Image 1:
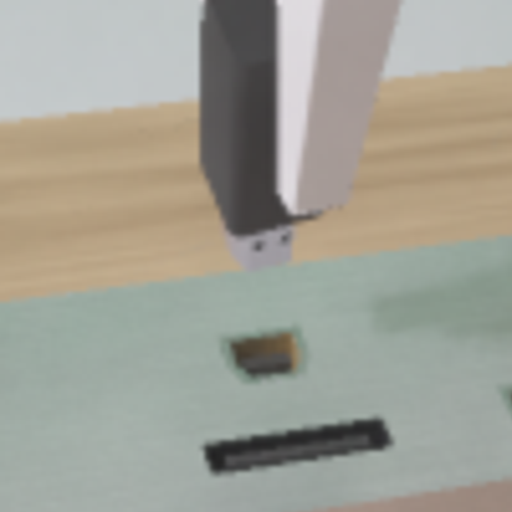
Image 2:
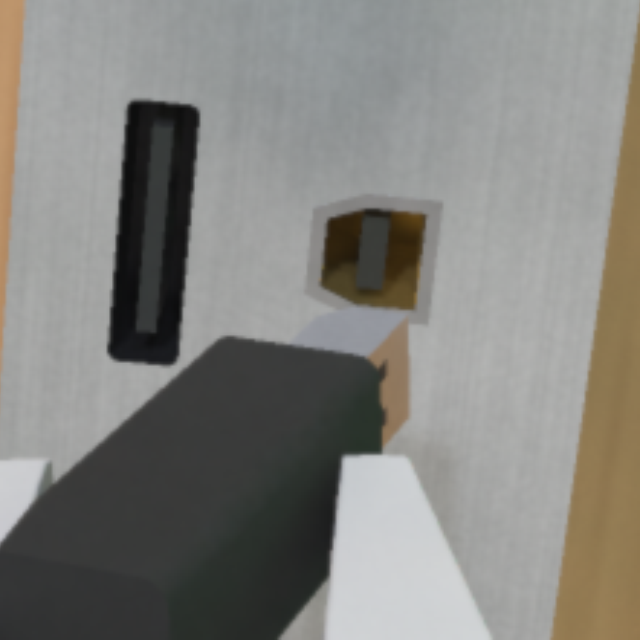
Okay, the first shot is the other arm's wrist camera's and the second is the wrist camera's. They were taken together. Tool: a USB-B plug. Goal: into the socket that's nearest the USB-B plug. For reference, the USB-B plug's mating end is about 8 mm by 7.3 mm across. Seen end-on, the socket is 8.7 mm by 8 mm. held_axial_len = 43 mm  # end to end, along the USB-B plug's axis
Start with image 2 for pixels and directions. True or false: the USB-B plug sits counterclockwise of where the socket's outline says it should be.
True.
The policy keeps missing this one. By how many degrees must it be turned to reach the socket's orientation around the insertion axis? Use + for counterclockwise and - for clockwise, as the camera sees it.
-7°
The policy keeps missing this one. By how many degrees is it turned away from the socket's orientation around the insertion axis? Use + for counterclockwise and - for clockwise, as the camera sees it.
7°
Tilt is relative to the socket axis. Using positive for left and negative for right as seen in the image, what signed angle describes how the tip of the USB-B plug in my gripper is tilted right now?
-20°
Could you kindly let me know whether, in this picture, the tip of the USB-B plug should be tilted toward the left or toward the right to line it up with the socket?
The tip should be tilted toward the left.
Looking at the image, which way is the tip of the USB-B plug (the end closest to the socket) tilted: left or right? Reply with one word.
right
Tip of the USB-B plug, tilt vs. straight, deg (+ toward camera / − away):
-3°
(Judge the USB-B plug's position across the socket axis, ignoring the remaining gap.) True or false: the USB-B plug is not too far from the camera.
True
